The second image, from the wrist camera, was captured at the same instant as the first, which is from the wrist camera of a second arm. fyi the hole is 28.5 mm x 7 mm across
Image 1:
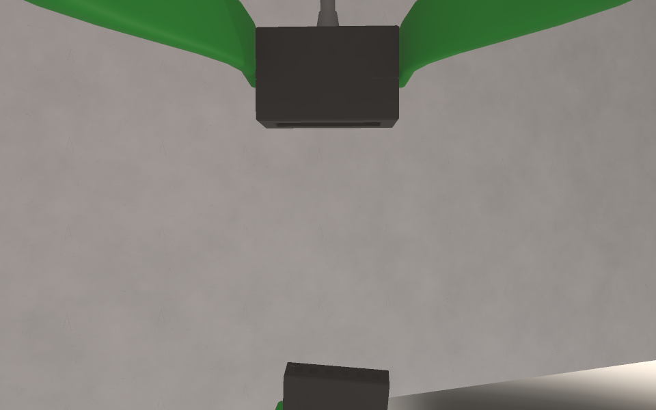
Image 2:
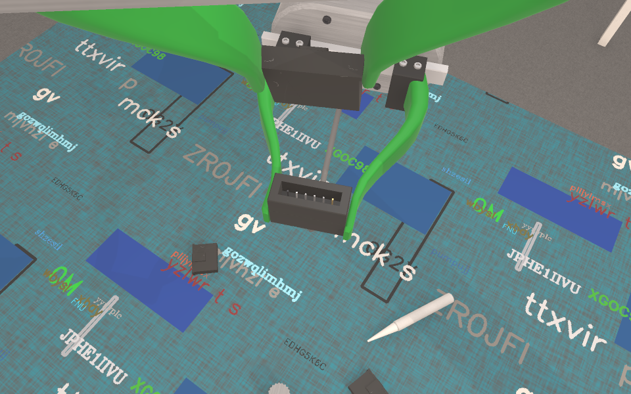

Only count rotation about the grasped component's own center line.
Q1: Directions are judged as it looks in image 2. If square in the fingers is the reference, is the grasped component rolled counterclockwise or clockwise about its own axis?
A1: Clockwise
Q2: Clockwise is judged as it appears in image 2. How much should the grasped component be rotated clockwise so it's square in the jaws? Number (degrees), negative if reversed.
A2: -11
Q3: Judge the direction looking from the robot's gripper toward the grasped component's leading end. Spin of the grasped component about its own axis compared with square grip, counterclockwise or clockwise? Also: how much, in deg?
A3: Clockwise, 11°
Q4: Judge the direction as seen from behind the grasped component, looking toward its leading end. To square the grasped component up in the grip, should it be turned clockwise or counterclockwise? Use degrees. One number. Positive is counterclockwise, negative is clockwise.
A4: 11
